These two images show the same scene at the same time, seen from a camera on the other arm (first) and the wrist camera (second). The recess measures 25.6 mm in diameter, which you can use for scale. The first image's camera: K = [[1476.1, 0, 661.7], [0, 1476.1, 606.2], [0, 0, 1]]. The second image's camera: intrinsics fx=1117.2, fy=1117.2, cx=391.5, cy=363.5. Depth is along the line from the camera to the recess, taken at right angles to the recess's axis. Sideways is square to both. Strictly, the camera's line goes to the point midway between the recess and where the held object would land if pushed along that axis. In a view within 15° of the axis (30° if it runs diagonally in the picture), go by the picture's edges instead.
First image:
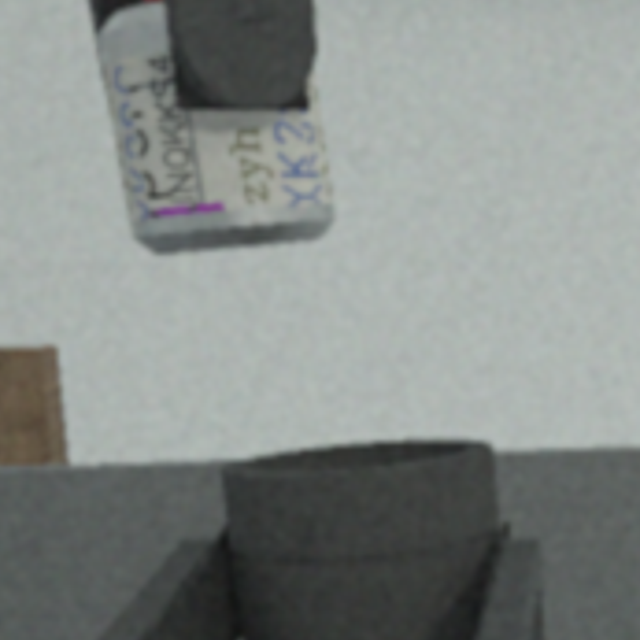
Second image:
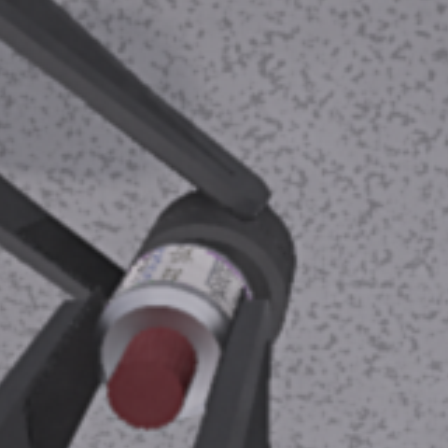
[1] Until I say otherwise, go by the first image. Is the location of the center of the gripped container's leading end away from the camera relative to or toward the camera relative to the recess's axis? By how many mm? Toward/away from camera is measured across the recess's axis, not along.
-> toward, 2 mm

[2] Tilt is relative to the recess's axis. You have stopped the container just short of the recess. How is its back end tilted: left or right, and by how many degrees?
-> Left, 2.0°

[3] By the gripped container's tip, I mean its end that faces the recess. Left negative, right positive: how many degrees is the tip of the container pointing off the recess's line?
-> 2.0°
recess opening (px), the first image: [359, 455]
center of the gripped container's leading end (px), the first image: [238, 247]
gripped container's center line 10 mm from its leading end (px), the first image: [223, 152]
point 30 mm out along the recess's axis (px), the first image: [329, 188]
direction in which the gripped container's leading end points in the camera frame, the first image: [0.09, 0.96, 0.25]
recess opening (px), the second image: [205, 301]
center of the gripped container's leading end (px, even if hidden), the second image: [189, 301]
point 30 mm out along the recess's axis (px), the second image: [178, 373]
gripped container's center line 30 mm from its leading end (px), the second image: [154, 377]
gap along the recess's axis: 24 mm
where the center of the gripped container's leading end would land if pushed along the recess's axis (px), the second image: [210, 249]
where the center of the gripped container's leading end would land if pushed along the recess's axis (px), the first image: [265, 465]

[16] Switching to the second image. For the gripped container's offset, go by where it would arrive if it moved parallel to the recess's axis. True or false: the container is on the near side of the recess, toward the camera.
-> True

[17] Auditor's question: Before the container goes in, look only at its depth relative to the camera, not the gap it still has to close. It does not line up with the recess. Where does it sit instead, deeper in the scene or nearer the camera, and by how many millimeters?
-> Nearer the camera, 10 mm
